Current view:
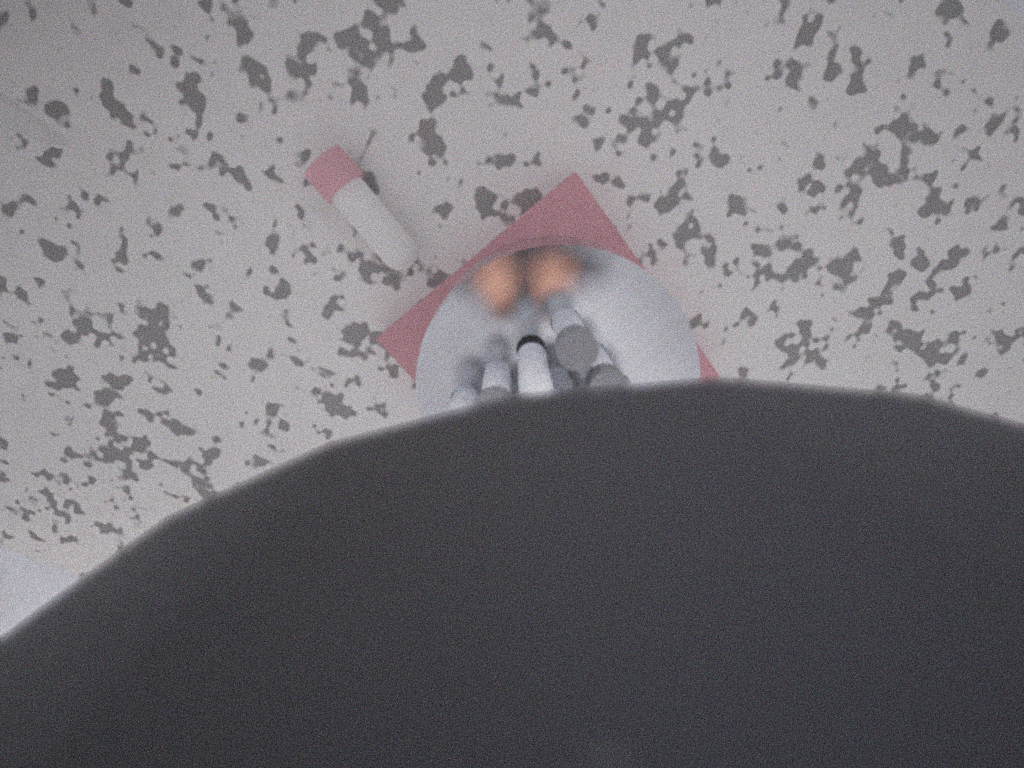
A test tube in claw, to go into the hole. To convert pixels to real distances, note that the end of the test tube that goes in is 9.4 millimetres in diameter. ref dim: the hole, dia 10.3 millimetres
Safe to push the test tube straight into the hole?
No. Shift the test tube 0.7 mm to the near side. Then push it straight in.
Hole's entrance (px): (531, 348)
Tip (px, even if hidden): (531, 355)
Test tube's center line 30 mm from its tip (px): (535, 386)
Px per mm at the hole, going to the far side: 2.8
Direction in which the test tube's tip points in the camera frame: [0.00, -0.34, 0.94]
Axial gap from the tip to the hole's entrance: 5.7 mm
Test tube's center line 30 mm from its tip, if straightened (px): (535, 386)
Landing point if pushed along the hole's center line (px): (531, 350)
